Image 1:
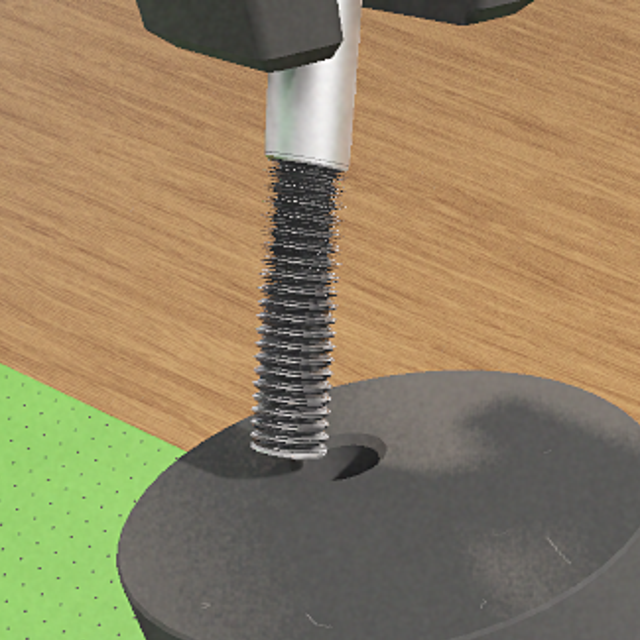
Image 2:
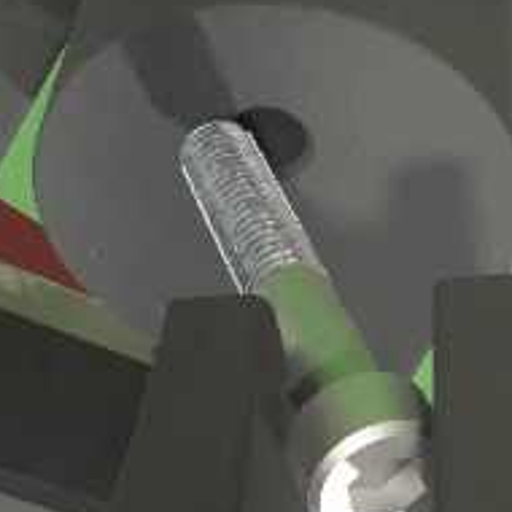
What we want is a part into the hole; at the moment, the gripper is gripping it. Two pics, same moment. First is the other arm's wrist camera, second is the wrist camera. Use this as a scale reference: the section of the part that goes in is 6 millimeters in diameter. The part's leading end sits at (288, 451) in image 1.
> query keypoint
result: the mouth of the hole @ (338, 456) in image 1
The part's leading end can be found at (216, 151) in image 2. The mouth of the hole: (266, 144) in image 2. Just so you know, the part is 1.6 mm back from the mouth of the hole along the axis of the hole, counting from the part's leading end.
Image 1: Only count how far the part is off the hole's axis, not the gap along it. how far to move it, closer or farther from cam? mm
farther, 0.7 mm
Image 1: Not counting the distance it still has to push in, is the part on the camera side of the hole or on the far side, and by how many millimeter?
On the camera side, 0.7 mm.
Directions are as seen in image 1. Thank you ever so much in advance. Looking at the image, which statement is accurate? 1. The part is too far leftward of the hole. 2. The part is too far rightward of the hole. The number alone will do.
1
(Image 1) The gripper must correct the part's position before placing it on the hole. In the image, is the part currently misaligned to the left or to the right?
To the left
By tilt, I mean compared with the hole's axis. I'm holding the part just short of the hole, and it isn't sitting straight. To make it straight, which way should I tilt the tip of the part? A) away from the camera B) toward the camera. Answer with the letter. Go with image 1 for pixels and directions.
A
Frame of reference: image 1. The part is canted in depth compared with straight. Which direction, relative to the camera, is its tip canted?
Toward the camera
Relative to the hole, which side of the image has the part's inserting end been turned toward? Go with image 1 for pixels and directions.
Left
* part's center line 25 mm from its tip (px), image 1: (311, 83)
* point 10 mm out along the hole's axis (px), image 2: (252, 229)
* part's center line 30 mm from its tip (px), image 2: (337, 390)
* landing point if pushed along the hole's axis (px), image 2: (219, 138)
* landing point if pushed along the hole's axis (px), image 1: (294, 470)
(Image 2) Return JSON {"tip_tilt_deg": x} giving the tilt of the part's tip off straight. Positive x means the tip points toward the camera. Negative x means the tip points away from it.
{"tip_tilt_deg": -12}
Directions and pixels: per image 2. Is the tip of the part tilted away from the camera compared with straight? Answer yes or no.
yes
